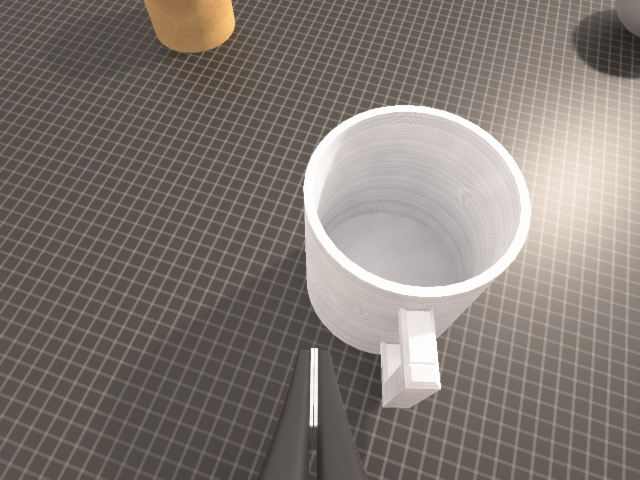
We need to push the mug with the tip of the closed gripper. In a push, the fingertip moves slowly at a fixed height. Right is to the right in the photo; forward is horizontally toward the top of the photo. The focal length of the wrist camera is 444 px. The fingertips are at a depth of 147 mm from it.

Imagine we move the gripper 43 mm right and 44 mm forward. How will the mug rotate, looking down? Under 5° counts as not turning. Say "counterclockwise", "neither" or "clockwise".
counterclockwise
